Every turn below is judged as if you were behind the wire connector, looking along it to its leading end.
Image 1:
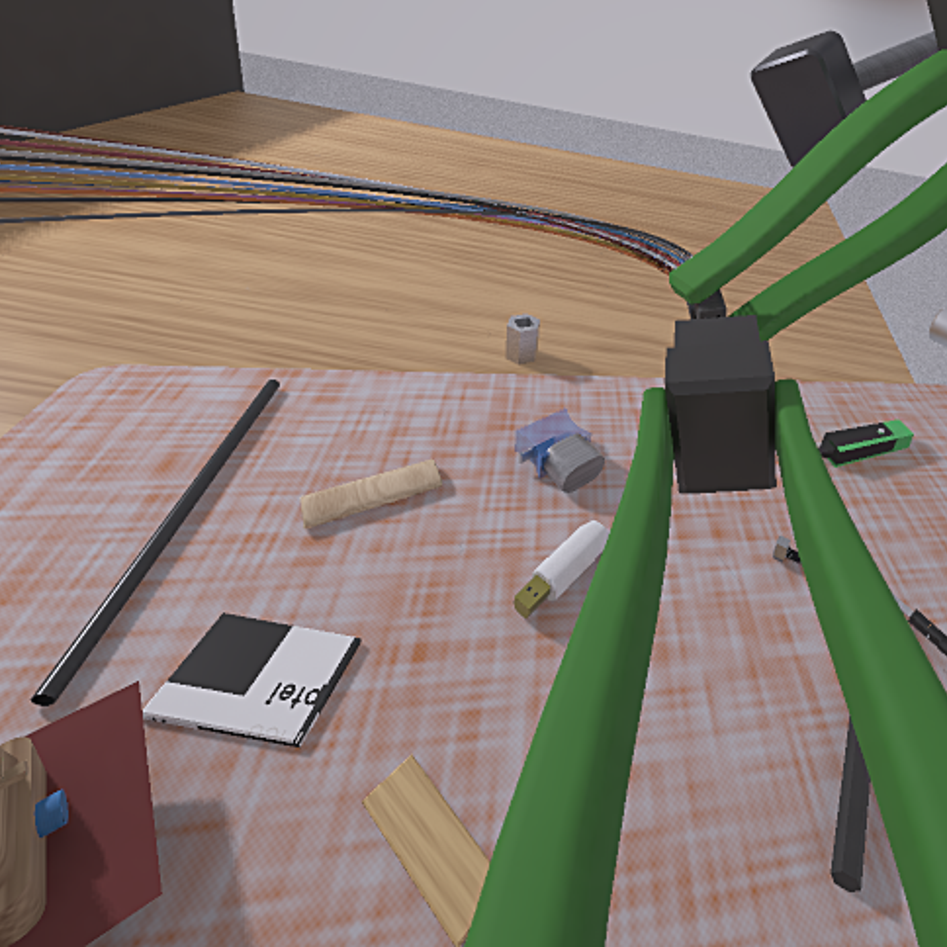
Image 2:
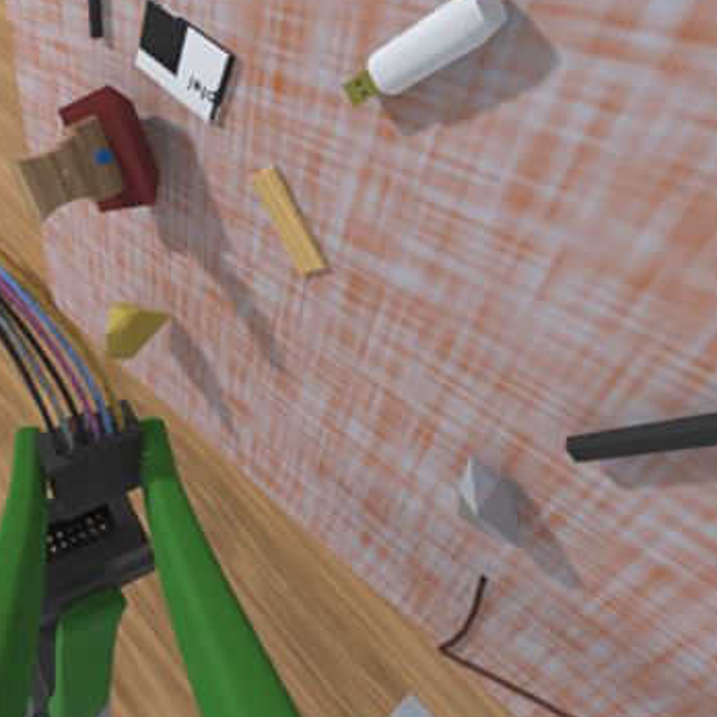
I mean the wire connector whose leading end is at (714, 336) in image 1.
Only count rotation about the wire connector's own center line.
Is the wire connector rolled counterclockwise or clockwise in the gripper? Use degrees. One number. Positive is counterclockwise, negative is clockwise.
+20
